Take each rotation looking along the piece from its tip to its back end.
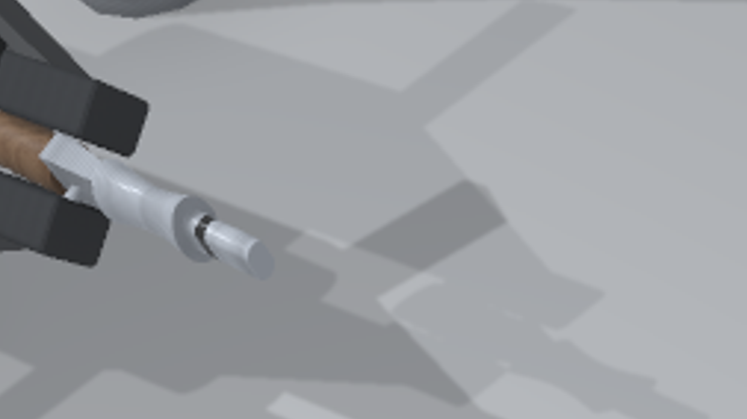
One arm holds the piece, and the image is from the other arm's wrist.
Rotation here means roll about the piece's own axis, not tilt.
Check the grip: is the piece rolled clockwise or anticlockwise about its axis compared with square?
Clockwise
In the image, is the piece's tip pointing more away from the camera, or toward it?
Toward
